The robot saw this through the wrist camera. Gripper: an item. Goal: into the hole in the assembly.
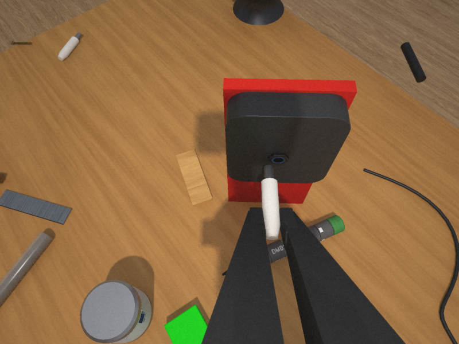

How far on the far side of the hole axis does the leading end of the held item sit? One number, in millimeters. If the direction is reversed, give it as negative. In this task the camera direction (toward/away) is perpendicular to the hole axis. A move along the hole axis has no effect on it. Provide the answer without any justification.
4.0
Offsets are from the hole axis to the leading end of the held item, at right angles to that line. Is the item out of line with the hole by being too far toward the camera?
No
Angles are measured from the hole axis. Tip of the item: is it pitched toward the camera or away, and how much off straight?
Away, 3°
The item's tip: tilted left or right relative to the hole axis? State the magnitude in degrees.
2° left
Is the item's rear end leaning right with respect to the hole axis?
yes
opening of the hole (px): [278, 160]
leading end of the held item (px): [268, 166]
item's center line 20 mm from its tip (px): [269, 195]
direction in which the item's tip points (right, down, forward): [0.02, -0.86, 0.52]
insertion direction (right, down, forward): [0.05, -0.88, 0.47]
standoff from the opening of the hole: 1.6 mm
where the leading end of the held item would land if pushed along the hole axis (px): [268, 163]
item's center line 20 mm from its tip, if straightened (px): [268, 196]
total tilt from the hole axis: 3°
